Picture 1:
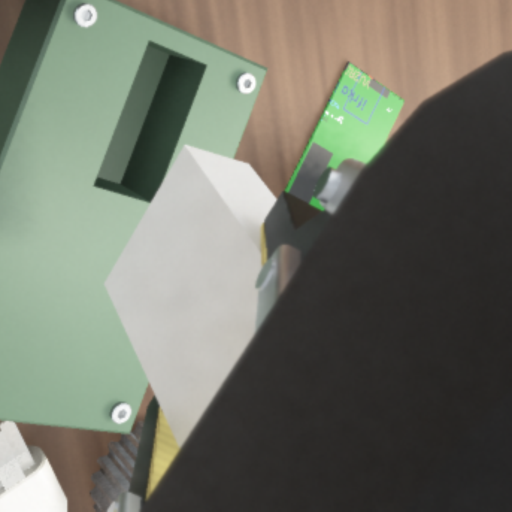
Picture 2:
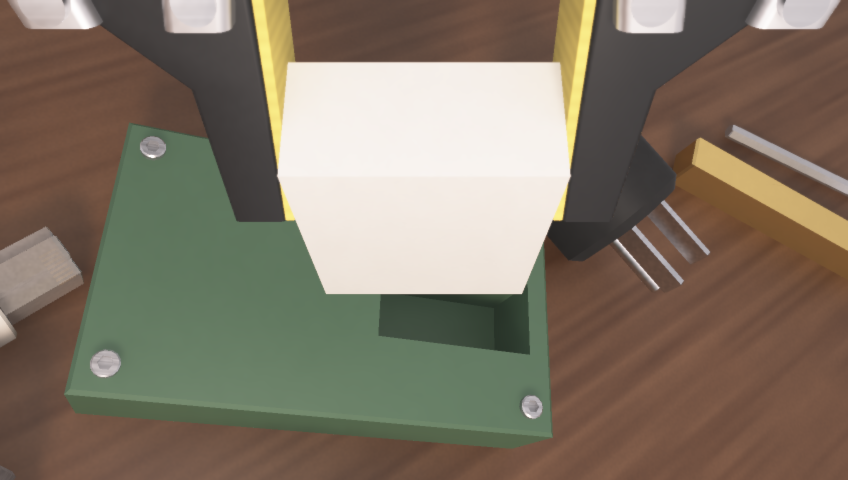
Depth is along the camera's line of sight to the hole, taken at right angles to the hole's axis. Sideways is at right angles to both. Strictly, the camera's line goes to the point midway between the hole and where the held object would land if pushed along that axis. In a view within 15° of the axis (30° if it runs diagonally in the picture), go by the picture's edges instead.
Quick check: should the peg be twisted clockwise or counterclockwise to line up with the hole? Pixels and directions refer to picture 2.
clockwise
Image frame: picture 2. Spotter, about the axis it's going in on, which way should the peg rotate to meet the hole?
Clockwise
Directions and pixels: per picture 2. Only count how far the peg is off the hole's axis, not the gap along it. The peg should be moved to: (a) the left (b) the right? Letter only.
b
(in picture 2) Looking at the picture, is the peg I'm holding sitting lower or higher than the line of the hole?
higher
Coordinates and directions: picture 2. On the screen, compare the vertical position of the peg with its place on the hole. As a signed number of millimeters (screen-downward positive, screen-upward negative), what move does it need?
+1 mm
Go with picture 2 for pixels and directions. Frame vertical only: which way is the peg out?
Toward the top
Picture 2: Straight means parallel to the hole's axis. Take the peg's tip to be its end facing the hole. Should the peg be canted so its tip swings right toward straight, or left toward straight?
Left
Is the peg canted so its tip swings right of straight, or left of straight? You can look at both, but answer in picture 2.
Right
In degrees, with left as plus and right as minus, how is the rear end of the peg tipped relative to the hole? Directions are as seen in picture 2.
+19°
